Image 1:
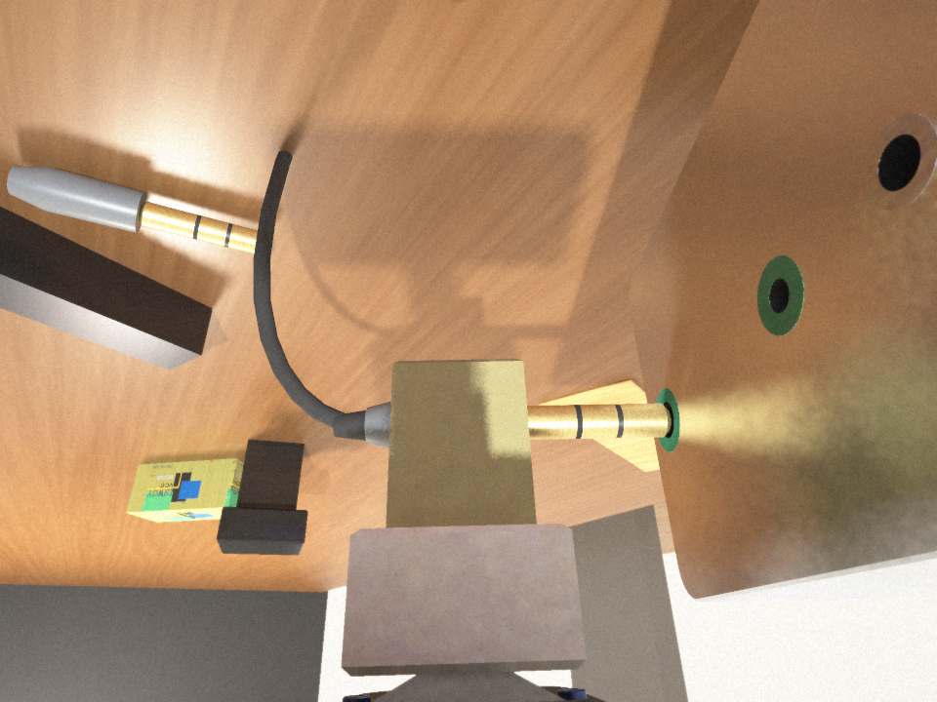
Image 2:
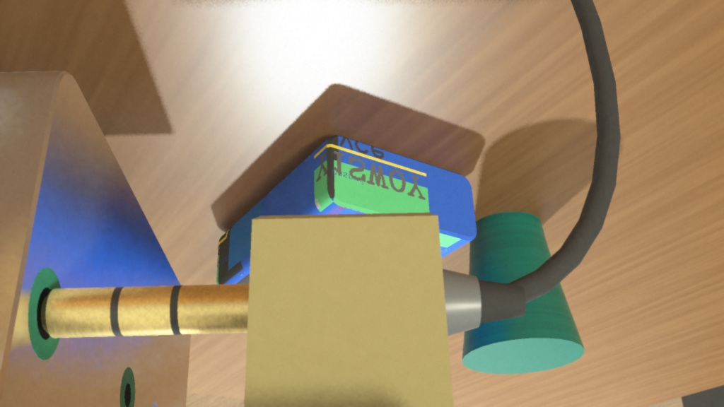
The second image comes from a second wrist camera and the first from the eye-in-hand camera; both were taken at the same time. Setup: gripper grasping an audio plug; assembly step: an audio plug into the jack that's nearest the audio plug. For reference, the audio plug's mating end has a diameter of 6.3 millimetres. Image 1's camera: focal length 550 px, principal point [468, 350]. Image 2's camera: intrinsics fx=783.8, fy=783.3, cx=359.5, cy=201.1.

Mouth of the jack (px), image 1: [667, 419]
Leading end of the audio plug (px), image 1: [666, 420]
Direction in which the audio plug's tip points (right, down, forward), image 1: [1.00, -0.02, 0.02]
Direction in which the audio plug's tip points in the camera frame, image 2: [-1.00, 0.02, -0.02]
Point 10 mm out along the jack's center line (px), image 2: [123, 311]
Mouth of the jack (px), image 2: [46, 313]
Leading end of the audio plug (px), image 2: [47, 313]
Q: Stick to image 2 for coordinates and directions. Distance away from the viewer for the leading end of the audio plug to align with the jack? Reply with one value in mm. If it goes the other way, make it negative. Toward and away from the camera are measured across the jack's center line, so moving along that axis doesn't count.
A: 0.0
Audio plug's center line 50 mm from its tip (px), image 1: [400, 424]
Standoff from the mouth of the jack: 0.2 mm
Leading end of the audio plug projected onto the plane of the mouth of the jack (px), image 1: [667, 420]
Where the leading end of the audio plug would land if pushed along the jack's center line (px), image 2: [46, 313]
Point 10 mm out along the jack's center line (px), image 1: [614, 420]
